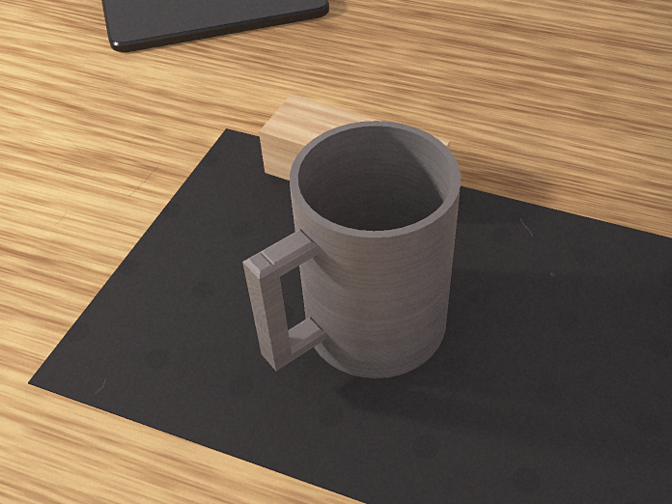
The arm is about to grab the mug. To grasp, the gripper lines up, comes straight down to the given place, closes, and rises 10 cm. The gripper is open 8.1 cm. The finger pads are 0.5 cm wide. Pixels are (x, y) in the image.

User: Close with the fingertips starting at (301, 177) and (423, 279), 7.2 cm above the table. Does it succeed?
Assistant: Yes.
